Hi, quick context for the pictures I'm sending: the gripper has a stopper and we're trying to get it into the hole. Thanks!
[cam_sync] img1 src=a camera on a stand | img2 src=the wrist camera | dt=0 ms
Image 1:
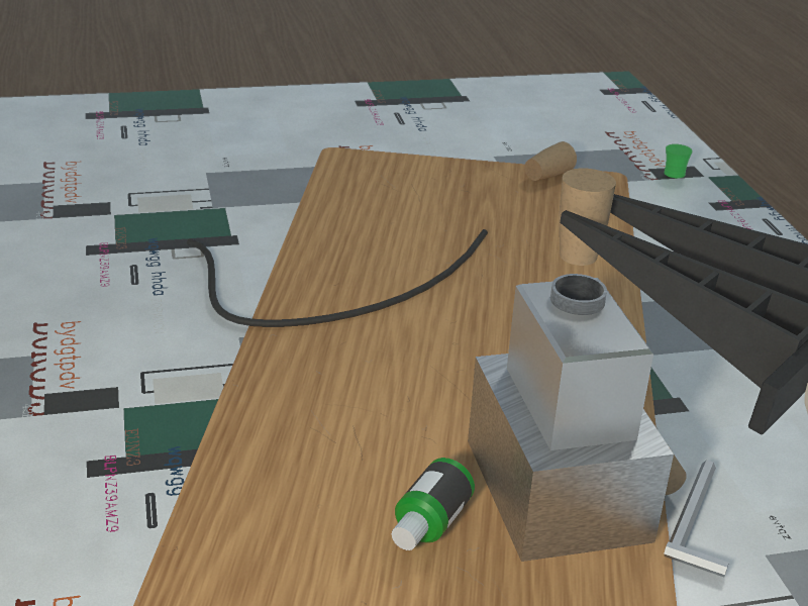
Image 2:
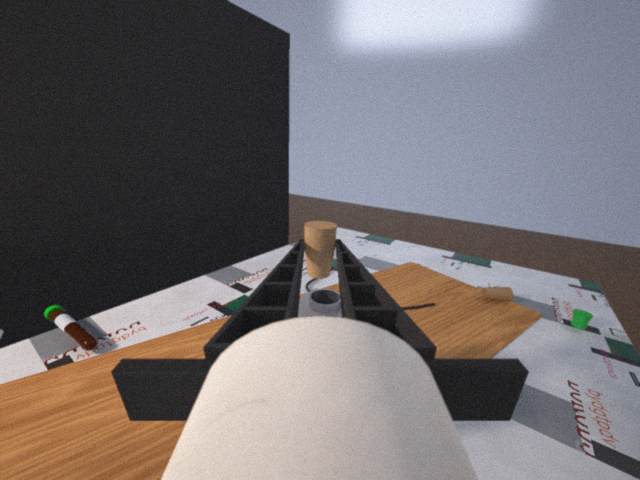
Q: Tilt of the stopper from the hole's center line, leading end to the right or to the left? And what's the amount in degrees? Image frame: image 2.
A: 0°
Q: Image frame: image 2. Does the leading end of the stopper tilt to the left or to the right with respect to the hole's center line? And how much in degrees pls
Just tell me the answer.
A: 0°
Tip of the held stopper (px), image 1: (578, 256)
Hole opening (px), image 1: (579, 287)
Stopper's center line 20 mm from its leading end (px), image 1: (584, 215)
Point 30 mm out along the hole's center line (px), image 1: (587, 228)
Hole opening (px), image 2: (325, 296)
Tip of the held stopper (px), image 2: (318, 273)
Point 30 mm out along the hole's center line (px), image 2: (327, 259)
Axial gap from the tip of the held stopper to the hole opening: 18.7 mm
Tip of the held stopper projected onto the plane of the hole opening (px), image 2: (317, 296)
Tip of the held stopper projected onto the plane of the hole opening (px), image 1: (573, 292)
